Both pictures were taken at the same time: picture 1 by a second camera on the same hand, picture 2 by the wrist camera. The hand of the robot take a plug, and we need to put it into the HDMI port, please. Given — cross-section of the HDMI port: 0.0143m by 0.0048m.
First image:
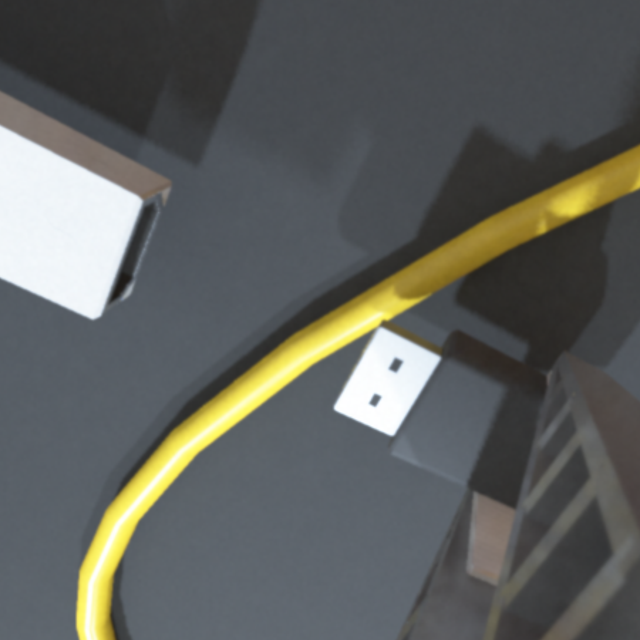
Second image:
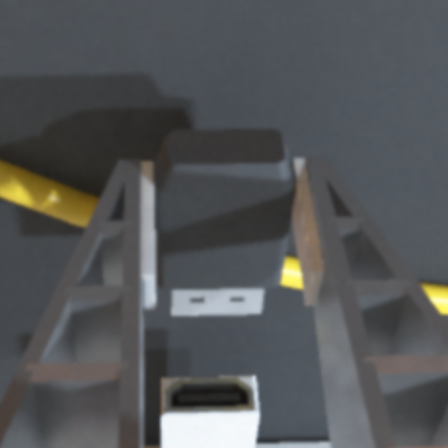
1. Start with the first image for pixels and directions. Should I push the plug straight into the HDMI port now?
Yes. It's lined up and straight, so slide it straight in.
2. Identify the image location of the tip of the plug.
(358,360)
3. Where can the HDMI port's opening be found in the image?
(135,251)
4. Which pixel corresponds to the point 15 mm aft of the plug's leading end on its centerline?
(458,408)
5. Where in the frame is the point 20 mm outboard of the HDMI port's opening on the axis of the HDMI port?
(292,327)
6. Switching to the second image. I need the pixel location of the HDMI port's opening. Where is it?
(209,395)
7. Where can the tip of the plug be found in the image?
(215,303)
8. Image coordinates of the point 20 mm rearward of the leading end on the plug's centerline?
(220,222)
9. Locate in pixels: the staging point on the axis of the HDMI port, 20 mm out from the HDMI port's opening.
(213,335)
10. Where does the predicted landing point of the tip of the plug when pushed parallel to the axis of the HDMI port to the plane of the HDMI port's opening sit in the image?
(209,395)
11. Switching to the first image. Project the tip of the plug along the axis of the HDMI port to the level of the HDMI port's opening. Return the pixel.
(135,251)
